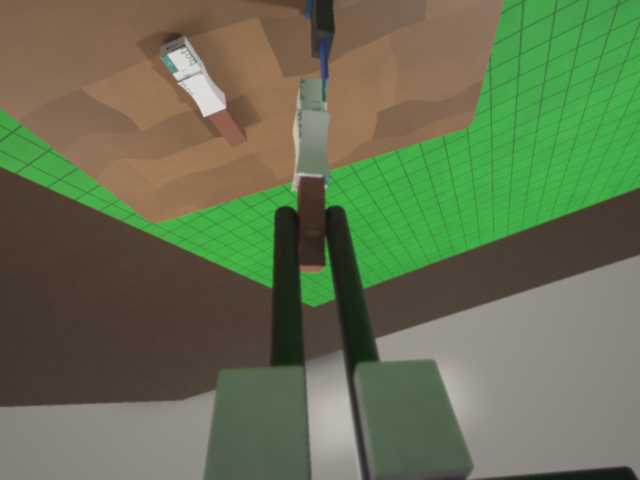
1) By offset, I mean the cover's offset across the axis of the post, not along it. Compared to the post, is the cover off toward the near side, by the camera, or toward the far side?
Toward the near side, 1.4 mm.
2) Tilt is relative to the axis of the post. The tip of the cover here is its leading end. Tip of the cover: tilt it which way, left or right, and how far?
2° to the left
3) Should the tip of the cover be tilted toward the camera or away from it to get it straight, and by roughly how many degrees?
Away from the camera, 16°
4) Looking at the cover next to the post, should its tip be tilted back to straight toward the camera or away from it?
Its tip should be tilted back away from the camera.
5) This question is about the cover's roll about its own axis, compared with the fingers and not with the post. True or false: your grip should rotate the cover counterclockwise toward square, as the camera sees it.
True
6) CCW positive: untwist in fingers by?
+5°
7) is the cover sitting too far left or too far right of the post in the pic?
too far left
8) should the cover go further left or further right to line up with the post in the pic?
further right
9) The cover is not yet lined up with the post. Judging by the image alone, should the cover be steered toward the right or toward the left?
Toward the right
